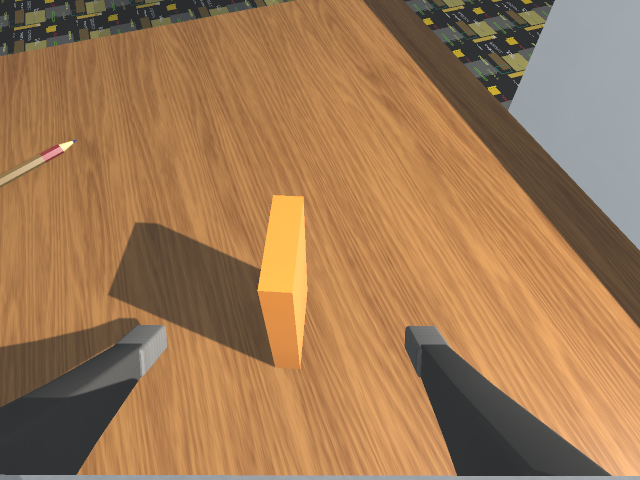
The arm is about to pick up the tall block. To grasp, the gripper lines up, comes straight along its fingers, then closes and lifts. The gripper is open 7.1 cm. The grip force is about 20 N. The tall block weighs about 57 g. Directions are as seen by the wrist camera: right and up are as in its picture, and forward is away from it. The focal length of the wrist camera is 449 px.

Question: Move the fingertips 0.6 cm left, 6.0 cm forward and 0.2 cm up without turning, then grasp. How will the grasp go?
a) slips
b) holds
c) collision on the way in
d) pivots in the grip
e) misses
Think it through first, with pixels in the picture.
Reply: Open fingertips: [201, 302] and [365, 303]
Their height above the table: 7.4 cm
Way in: clear.
The fingers overlap it by 0.7 cm from their tips.
Width at the pads: 1.3 cm
Once gripped, the pads press on it head-on.
Weight: about 57 g
Center of mass: [287, 290]
The pads can hold that.
Answer: b

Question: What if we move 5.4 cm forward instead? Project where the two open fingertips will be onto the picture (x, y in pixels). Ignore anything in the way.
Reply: [210, 309] and [380, 309]

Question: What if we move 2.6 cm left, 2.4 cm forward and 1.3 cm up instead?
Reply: [116, 284] and [318, 284]
